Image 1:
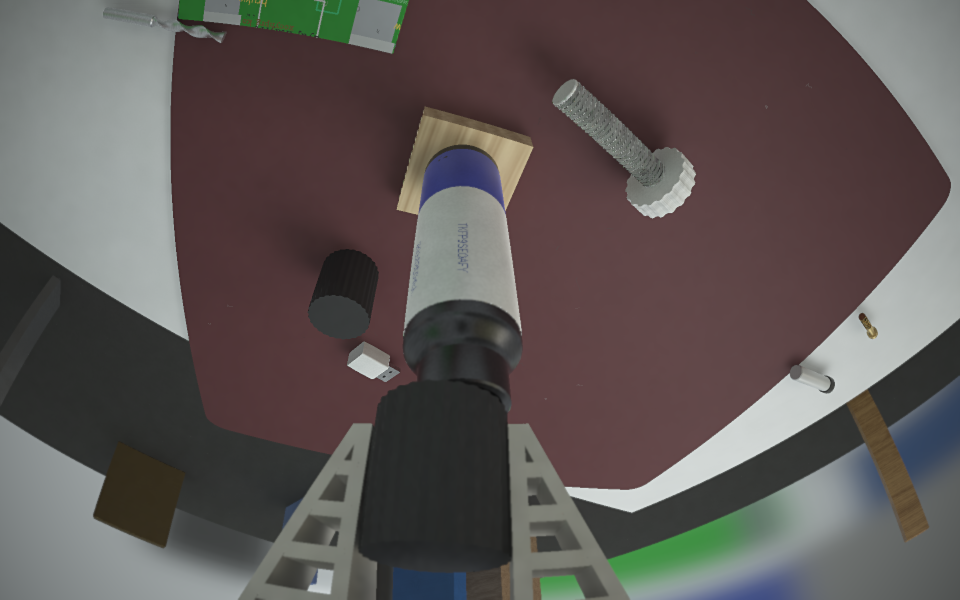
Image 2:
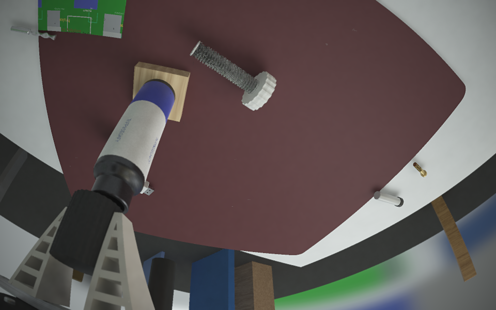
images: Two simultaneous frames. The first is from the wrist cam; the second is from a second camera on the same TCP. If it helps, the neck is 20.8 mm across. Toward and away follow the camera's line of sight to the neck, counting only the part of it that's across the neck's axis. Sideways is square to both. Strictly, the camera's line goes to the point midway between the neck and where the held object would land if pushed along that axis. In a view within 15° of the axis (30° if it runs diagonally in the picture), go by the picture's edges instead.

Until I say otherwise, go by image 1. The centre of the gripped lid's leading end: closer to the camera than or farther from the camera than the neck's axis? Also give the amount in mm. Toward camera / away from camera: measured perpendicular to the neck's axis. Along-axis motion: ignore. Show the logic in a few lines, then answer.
Image 1: leading end at (442, 416), neck at (463, 407)
Image 2: leading end at (98, 206), neck at (108, 204)
Let g be the gap along the axis, d the offset away from image 1's camera, and s the offset to the right in image 1
s ≈ -4.5 mm
In image 1 it looks 1.8 mm out along the axis: 0.85 g + 0.53 d + 0.01 s = 1.8
In image 2 it looks -4.2 mm across the axis (right is positive): 0.57 d + 0.82 s = -4.2
Solving: g = 2.7 mm, d = -0.9 mm
Answer: 0.9 mm closer

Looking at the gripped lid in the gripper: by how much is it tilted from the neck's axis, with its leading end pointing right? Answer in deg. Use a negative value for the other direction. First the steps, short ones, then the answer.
Leading end at (442, 416)
30 mm back along its center line: (435, 556)
If it were straight, that would be at (440, 556)
The difference has a component of 5.5 px left
At about 5.62 px/mm, that's 5.5 / 5.62 = 1.0 mm
Its back end leans asin(1.0 / 30) = 2° that way, so its leading end points right
Answer: 2

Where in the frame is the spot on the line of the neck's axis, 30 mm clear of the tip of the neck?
(465, 543)

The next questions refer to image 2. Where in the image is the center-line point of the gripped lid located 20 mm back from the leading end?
(84, 244)

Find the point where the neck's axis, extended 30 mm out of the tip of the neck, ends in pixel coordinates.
(89, 261)

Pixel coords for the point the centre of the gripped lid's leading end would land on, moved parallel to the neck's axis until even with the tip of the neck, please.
(99, 202)

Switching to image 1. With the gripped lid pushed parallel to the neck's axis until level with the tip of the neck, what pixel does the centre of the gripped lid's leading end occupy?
(442, 405)

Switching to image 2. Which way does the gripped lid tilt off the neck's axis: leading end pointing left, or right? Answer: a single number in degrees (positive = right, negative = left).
1
